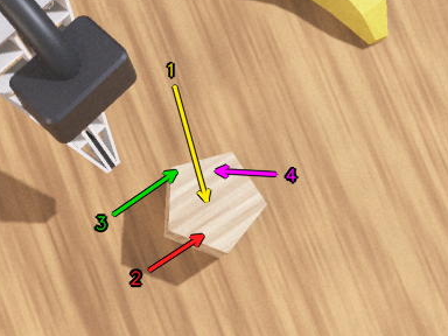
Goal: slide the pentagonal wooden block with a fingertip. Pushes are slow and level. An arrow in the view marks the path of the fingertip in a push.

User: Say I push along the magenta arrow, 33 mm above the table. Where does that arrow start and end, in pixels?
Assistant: From (275, 174) to (217, 170)

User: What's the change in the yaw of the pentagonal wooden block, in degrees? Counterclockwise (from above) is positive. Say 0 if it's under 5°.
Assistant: 36
